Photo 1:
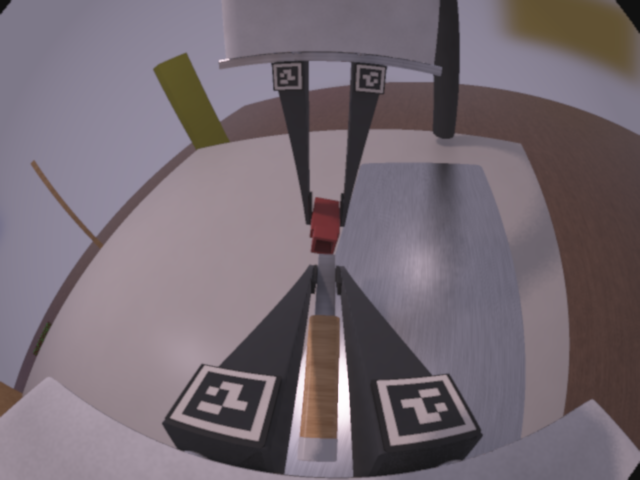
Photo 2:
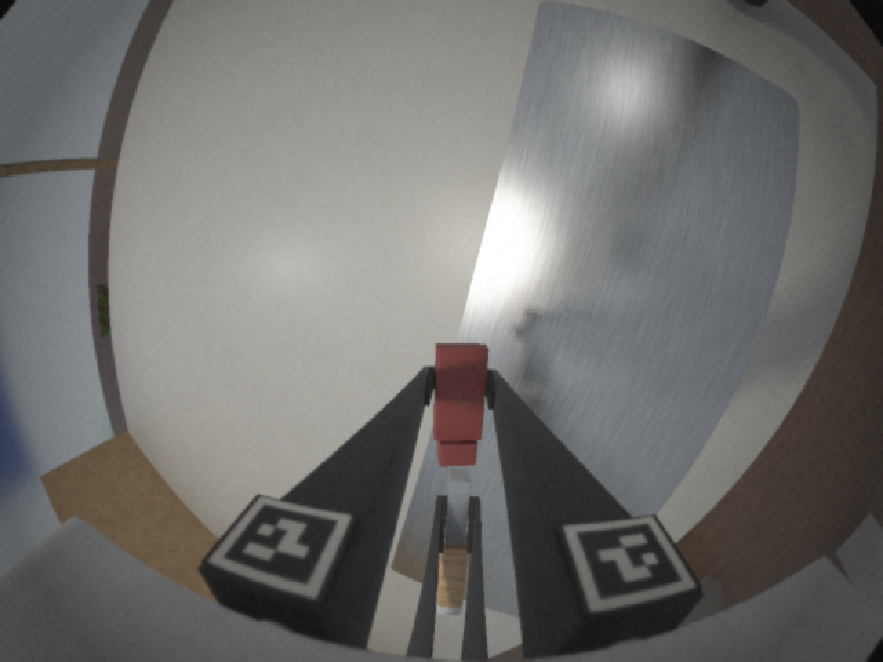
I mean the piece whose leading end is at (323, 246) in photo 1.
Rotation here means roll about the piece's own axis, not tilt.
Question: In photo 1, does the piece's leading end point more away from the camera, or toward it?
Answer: toward
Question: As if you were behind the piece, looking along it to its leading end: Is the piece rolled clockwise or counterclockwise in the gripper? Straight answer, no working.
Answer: counterclockwise
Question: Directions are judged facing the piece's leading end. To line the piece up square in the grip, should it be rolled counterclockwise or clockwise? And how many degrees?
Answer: 9° counterclockwise
